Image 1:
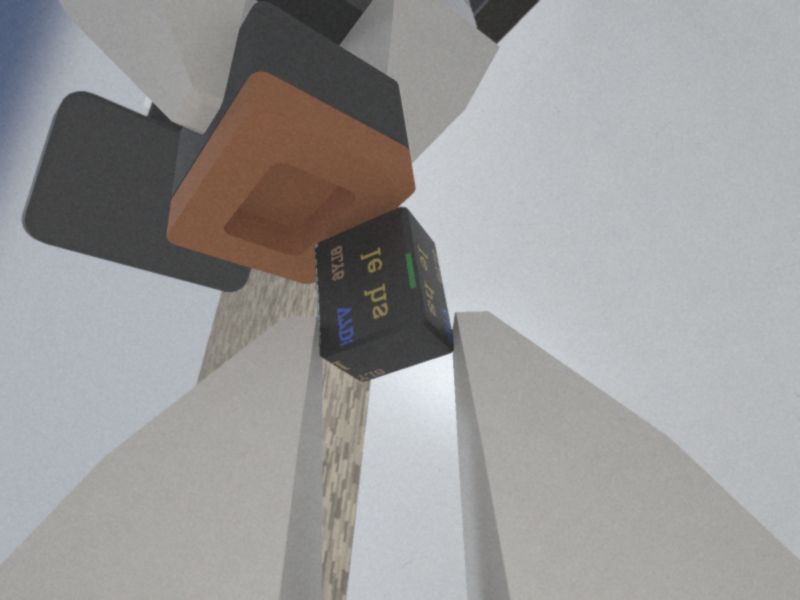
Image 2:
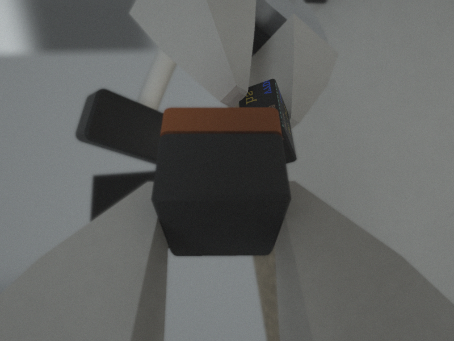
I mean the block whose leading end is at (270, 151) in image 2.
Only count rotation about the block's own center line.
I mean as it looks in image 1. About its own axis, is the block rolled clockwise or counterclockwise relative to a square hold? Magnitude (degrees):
27° counterclockwise
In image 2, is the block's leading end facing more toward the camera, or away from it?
Toward
